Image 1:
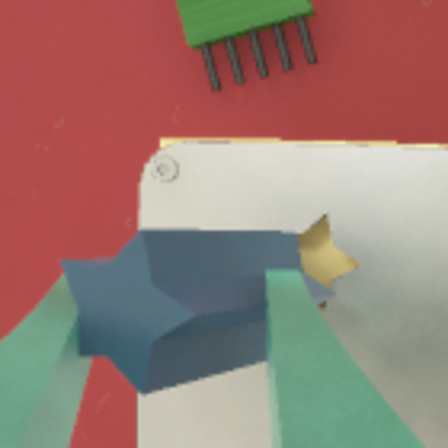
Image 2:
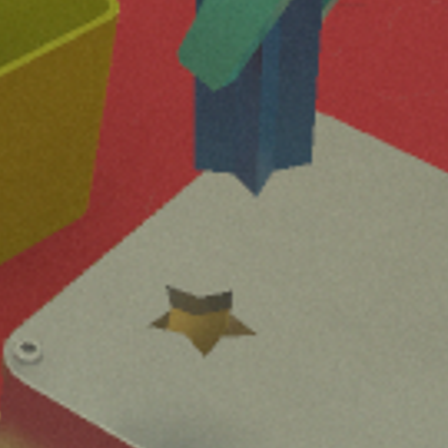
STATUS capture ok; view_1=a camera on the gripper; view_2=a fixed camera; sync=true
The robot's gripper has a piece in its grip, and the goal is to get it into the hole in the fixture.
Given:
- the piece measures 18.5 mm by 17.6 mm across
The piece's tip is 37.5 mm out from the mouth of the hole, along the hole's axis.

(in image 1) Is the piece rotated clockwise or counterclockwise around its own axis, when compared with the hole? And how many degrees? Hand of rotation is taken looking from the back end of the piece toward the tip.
counterclockwise, 2°

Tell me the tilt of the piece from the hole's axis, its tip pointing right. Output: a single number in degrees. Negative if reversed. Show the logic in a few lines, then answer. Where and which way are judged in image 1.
Tip at (276, 292)
30 mm back along its center line: (187, 303)
If it were straight, that would be at (239, 312)
The difference has a component of 53.3 px left
At about 7.83 px/mm, that's 53.3 / 7.83 = 6.8 mm
Its back end leans asin(6.8 / 30) = 13° that way, so its tip points right
=> 13

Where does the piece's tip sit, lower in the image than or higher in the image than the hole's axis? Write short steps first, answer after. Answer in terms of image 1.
Tip at (276, 292), hole at (309, 262)
Gap along the axis ≈ 37.5 mm
Pushed straight in, it lands at (308, 274)
Its miss has a component of 12.7 px down in the image
Scale that way ≈ 5.32 px/mm
Offset = 12.7 / 5.32 = 2.4 mm
=> lower

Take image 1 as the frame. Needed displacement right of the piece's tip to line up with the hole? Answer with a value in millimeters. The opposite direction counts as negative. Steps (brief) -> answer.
Tip at (276, 292), hole at (309, 262)
Gap along the axis ≈ 37.5 mm
Pushed straight in, it lands at (308, 274)
Its miss has a component of 1.1 px left
Scale that way ≈ 5.29 px/mm
Offset = 1.1 / 5.29 = 0.2 mm
=> 0.2

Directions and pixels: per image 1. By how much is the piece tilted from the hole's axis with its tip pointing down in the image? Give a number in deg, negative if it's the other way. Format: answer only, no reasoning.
2

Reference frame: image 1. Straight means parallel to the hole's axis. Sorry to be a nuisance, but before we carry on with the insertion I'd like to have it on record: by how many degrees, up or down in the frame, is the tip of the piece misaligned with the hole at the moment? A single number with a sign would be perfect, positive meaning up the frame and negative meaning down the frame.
-2°

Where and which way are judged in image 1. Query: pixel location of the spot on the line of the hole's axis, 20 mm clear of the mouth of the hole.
(294, 269)

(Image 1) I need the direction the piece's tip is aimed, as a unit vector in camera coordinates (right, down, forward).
[0.42, -0.10, 0.90]

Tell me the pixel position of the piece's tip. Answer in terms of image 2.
(251, 152)

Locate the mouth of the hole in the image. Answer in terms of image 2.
(201, 318)

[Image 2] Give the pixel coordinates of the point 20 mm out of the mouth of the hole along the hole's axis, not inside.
(220, 229)

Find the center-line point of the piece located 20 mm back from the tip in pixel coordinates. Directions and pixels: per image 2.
(254, 63)

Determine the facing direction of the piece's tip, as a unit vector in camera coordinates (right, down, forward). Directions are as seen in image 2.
[0.11, 0.61, 0.78]

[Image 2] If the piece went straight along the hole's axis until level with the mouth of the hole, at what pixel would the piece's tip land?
(213, 325)

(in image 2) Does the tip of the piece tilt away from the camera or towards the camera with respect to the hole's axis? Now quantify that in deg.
away, 11°

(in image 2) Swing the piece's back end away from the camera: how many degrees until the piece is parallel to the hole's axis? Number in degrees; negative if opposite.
11
